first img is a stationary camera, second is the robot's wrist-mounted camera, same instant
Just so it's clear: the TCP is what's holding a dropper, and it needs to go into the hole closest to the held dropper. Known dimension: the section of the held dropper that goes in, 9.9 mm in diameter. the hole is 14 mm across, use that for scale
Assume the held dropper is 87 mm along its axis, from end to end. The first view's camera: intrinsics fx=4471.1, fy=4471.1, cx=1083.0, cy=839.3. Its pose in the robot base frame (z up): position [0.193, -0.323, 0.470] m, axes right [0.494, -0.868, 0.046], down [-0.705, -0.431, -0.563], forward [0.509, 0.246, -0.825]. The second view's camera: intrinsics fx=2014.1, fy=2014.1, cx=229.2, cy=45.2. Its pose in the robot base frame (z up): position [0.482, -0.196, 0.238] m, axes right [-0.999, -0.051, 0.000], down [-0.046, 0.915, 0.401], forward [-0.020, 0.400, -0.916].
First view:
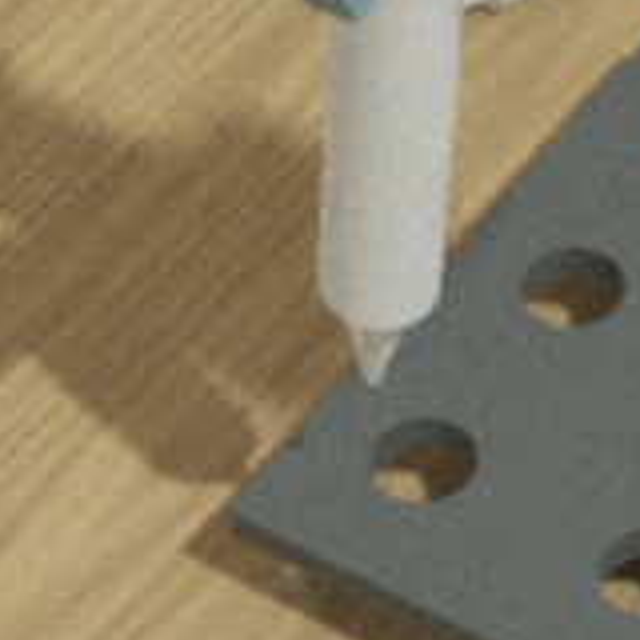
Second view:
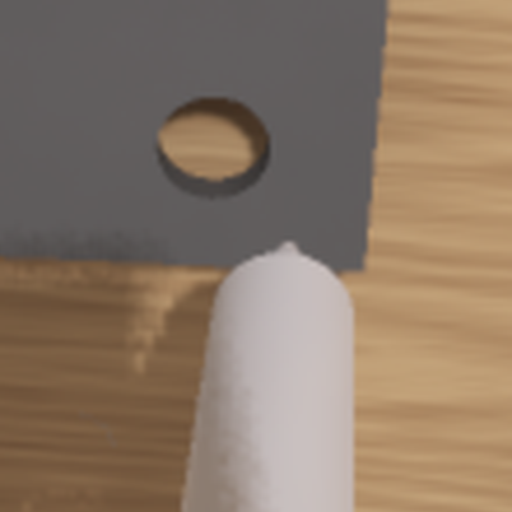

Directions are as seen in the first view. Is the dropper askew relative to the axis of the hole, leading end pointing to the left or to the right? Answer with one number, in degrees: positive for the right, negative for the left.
-7

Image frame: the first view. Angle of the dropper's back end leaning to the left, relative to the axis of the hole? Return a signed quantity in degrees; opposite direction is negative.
-7

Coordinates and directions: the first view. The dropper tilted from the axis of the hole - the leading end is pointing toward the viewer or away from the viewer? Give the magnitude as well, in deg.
Away, 1°

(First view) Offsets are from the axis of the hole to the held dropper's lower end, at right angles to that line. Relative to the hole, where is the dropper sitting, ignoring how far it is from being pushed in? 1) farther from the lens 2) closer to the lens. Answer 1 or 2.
2
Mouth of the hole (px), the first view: x=424, y=459
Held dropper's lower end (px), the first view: x=371, y=378
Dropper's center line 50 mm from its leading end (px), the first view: x=391, y=99
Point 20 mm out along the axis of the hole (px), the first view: x=412, y=358
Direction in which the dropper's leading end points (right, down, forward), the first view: [-0.17, 0.55, 0.81]
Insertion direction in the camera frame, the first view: [-0.05, 0.56, 0.83]
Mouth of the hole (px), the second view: x=213, y=148
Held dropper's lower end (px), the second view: x=287, y=250
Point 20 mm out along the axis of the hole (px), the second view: x=212, y=227
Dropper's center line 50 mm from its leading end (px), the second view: x=271, y=472
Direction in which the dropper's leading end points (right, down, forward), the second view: [0.06, -0.29, 0.95]
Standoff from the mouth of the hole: 24.9 mm
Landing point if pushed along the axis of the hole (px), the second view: x=282, y=149
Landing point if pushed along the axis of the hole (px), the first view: x=388, y=504
